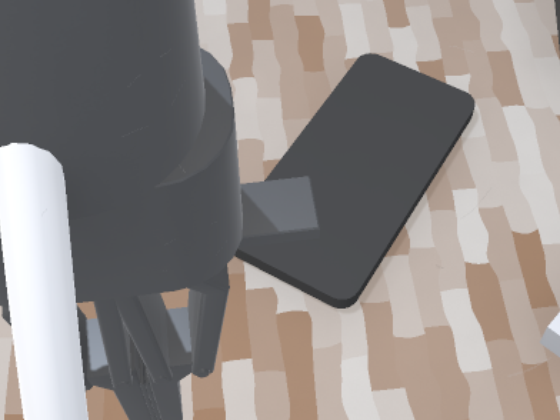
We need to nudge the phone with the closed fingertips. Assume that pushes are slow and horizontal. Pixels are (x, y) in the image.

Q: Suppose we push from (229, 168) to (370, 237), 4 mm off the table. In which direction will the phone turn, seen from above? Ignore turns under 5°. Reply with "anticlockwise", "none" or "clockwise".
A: anticlockwise
